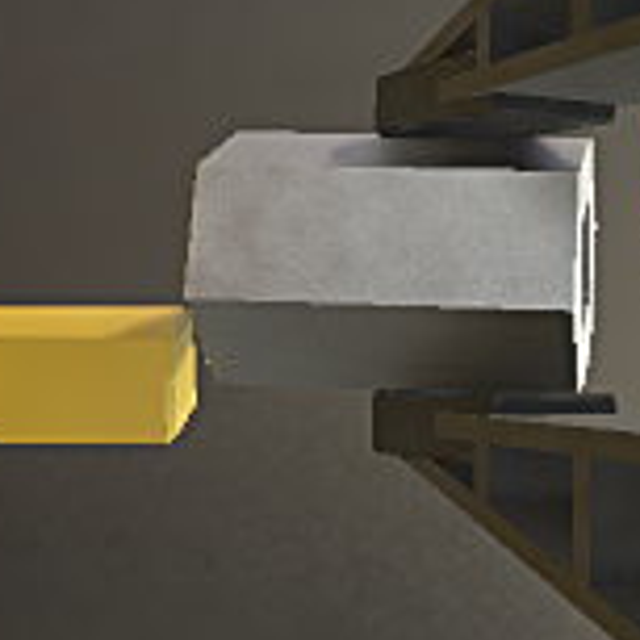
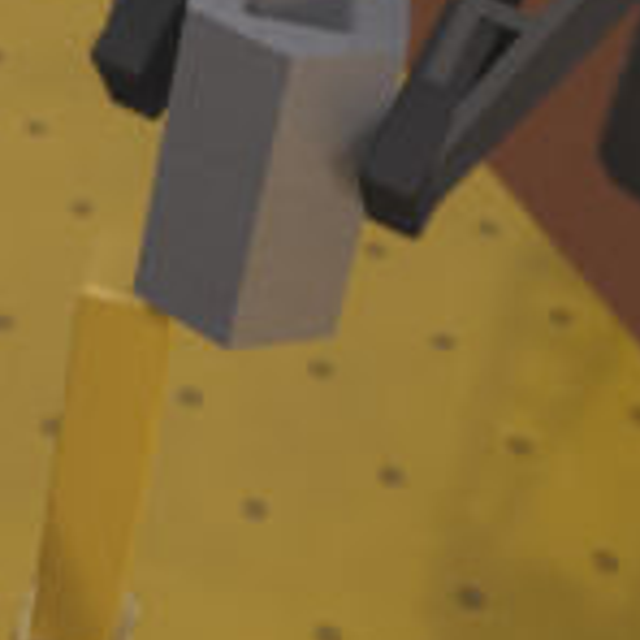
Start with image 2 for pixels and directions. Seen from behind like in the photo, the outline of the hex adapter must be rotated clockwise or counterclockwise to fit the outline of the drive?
clockwise
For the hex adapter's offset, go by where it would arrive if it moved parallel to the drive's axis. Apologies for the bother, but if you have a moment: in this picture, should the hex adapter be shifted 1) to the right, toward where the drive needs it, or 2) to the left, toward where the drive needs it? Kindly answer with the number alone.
2
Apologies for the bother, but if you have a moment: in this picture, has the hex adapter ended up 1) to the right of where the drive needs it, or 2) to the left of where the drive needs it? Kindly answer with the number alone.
1
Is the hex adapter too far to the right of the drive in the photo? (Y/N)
Y
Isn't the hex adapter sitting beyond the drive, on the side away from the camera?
No
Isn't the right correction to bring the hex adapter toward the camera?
No
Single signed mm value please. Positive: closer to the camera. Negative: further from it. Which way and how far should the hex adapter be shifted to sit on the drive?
-4.0
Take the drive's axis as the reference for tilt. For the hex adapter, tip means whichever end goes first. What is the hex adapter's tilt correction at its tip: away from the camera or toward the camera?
The tip needs 7° away from the camera.
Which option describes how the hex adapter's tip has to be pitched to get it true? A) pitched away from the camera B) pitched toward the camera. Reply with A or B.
A
